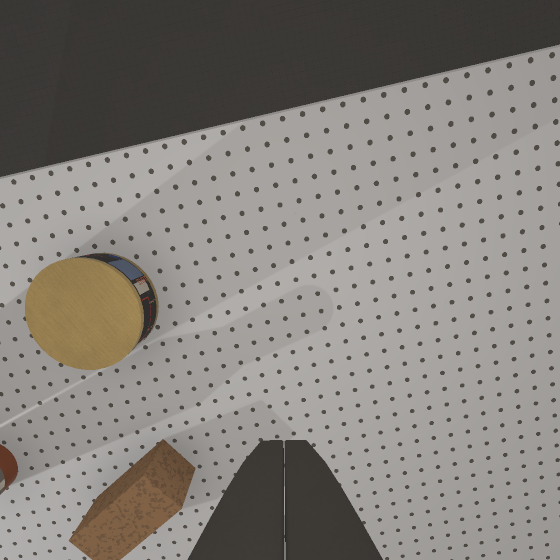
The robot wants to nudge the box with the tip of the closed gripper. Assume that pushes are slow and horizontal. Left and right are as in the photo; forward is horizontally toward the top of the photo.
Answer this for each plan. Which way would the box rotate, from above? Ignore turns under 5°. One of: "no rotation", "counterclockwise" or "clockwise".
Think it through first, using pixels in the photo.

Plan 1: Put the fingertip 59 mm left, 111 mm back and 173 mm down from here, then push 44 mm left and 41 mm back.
Center of mass: (136, 502)
Path: (214, 428) to (166, 470)
The line of the push goes through the center of mass.
That leaves almost no lever to turn it.
Answer: no rotation
